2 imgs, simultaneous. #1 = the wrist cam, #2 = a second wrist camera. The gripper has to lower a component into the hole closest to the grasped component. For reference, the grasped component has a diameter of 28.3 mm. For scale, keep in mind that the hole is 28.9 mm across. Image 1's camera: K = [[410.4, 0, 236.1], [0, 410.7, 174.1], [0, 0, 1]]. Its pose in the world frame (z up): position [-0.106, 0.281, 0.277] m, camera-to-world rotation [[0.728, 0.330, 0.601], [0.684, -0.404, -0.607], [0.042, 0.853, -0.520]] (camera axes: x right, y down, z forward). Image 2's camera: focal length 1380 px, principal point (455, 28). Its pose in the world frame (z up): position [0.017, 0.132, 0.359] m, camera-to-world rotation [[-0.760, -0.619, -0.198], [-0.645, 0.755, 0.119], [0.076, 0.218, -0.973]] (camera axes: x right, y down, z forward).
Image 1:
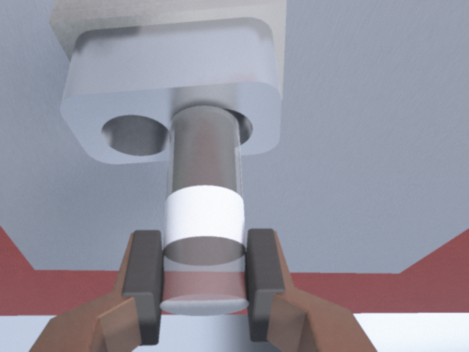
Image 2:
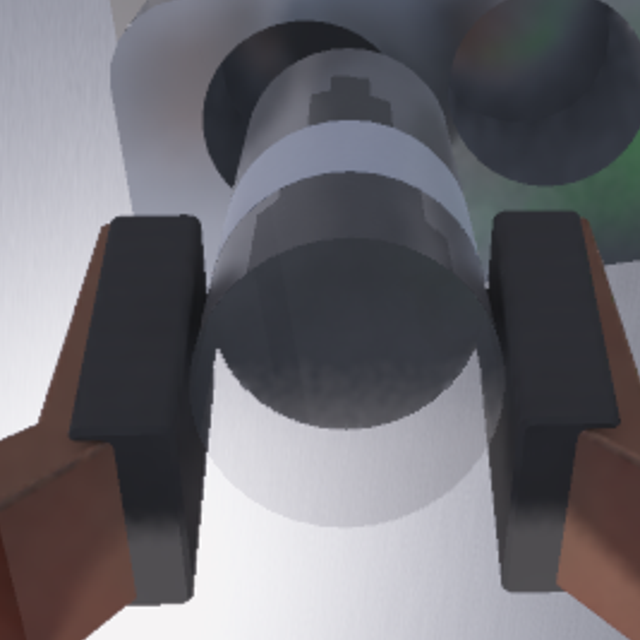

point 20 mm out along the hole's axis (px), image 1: (219, 171)
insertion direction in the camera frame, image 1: [-0.04, -0.85, 0.52]
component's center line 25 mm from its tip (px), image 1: (204, 178)
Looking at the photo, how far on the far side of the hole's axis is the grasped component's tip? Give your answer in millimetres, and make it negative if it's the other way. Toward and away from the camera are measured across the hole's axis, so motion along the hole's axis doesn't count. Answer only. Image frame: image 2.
3.0
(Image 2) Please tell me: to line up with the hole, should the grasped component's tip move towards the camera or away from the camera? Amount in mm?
3.0 mm towards
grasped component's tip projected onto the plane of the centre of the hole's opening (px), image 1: (204, 125)
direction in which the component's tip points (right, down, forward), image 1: [-0.04, -0.85, 0.52]
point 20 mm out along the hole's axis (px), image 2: (301, 166)
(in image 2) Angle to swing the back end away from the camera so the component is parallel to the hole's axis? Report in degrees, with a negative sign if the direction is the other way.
0
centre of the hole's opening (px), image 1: (218, 130)
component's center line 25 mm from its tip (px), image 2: (348, 205)
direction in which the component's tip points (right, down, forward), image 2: [-0.08, -0.22, 0.97]
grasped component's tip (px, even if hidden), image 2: (348, 144)
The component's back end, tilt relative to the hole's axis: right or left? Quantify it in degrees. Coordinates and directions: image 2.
0°
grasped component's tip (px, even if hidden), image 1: (204, 126)
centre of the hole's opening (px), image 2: (306, 121)
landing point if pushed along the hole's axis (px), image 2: (348, 143)
